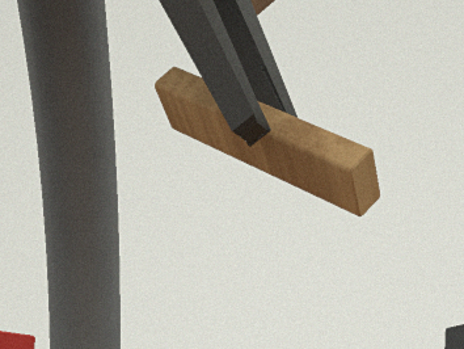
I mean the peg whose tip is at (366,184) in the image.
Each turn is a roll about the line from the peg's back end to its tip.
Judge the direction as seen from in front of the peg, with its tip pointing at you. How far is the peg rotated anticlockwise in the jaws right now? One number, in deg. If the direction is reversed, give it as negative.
-29
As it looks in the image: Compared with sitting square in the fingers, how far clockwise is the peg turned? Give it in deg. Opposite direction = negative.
29
